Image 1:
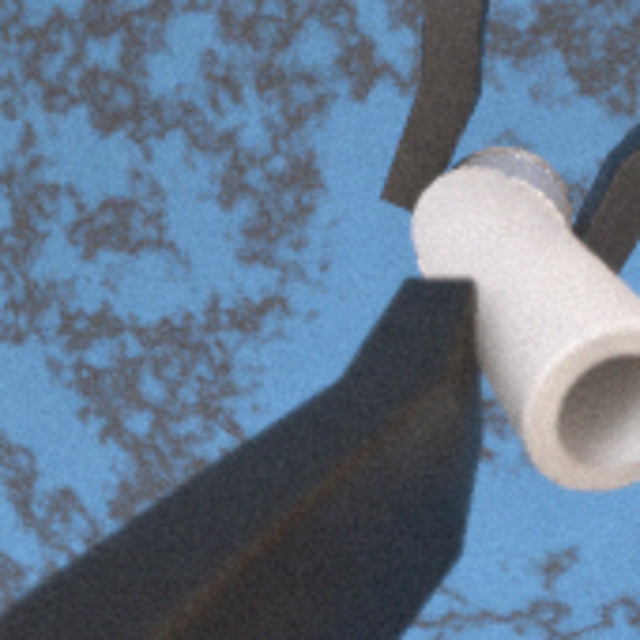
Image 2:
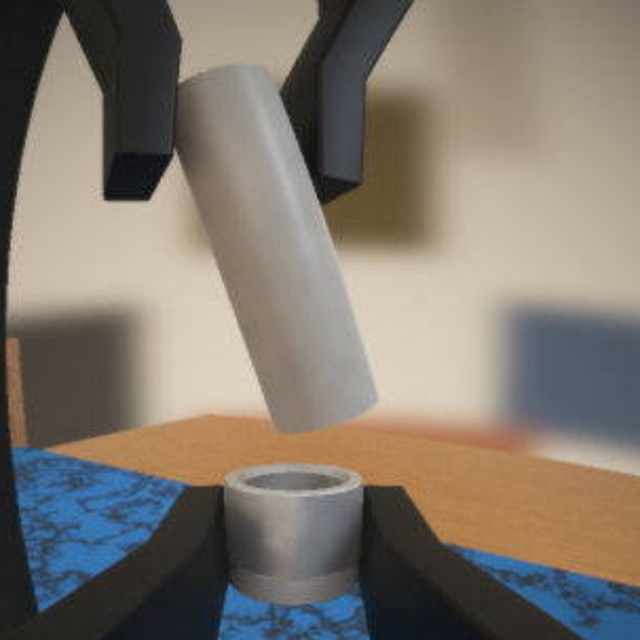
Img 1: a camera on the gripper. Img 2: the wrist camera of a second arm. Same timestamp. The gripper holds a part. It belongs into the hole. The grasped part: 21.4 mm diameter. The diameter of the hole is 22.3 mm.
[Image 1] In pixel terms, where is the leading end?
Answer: [471, 225]
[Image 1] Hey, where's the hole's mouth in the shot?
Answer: [492, 251]
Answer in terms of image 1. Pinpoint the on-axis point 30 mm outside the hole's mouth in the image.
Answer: [475, 315]
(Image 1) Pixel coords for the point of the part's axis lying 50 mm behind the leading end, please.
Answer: [564, 343]
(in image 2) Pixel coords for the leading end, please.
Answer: [326, 411]
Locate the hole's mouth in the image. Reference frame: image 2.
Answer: [293, 476]
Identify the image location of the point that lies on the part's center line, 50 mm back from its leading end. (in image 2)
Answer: [244, 168]
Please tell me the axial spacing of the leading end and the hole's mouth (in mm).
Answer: 15 mm
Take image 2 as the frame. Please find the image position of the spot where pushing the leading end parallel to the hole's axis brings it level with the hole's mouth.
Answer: [325, 485]
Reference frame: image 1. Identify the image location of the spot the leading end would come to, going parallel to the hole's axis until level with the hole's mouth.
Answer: [480, 199]
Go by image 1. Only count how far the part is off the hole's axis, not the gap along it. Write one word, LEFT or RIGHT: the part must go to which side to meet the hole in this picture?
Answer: RIGHT
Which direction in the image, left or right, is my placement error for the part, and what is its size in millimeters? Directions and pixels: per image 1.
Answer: Left, 5 mm
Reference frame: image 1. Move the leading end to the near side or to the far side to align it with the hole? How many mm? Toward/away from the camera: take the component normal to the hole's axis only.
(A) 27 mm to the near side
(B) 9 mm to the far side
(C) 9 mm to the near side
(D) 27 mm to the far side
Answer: B
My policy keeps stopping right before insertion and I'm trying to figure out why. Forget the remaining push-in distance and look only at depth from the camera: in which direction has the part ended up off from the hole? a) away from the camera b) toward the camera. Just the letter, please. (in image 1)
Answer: b
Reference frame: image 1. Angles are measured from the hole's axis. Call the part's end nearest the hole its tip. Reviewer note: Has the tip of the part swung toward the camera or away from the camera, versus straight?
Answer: The tip has swung 7° away from the camera.
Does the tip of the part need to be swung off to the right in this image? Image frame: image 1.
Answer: Yes.
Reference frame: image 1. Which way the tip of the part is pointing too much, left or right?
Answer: It points too much to the left.
